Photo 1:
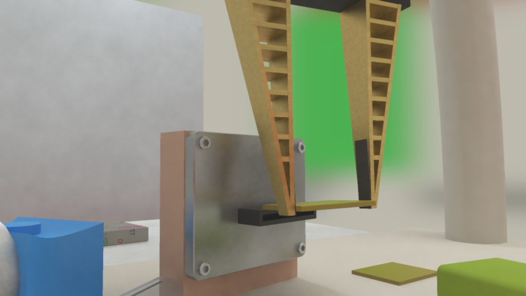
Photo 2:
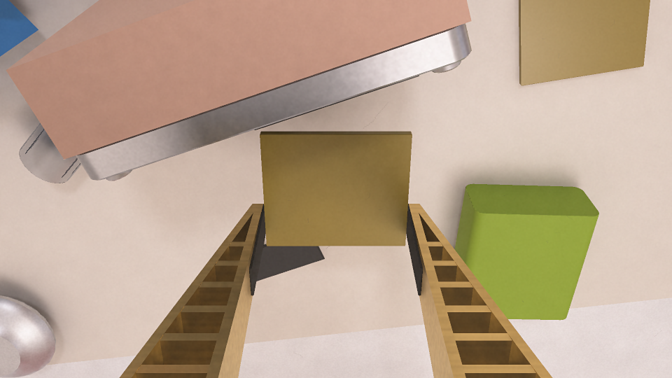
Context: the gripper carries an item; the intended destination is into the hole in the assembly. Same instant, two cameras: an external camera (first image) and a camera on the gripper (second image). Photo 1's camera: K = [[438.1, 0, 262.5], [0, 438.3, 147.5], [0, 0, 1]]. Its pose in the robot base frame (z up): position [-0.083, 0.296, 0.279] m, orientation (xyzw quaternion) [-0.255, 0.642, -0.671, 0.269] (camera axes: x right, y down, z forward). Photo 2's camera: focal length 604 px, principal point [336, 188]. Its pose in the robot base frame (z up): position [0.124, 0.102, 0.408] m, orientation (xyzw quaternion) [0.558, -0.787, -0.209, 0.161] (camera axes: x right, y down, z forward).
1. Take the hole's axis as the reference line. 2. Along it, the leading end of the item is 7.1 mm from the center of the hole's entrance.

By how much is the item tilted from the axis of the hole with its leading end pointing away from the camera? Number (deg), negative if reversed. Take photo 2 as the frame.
1.0
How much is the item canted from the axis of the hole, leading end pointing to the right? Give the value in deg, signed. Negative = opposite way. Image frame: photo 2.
19.3
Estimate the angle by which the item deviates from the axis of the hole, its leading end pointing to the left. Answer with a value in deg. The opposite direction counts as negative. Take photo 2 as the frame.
-19.3
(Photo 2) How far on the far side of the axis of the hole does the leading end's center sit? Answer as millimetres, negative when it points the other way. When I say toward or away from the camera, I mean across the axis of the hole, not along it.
-5
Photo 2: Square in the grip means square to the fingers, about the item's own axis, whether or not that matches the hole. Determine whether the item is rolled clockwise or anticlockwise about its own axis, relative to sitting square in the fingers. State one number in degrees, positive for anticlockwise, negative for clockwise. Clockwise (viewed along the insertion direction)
0.0
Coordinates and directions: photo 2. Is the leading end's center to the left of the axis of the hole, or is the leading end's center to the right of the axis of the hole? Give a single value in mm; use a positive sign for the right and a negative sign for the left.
-3
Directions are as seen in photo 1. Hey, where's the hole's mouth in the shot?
[289, 214]
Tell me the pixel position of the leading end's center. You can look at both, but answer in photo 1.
[297, 204]
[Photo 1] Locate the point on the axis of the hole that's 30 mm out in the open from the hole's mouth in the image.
[338, 219]
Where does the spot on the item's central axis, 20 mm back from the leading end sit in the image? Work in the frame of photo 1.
[320, 205]
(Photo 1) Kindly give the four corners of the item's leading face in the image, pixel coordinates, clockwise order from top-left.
[262, 204], [330, 200], [330, 204], [262, 209]
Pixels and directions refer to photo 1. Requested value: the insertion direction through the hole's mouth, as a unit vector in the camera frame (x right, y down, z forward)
[-0.73, 0.03, 0.69]
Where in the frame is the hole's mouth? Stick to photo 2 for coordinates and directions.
[334, 98]
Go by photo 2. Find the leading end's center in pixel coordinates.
[336, 132]
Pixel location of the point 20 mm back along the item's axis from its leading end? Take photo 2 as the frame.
[336, 198]
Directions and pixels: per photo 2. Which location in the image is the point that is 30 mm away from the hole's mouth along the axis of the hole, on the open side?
[368, 188]
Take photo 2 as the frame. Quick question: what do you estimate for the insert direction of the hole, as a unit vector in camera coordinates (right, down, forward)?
[-0.33, -0.81, -0.49]
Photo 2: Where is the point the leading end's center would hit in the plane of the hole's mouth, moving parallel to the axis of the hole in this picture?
[327, 109]
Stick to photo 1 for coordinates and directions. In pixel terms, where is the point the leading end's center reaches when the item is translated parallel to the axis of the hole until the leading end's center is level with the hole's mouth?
[287, 203]
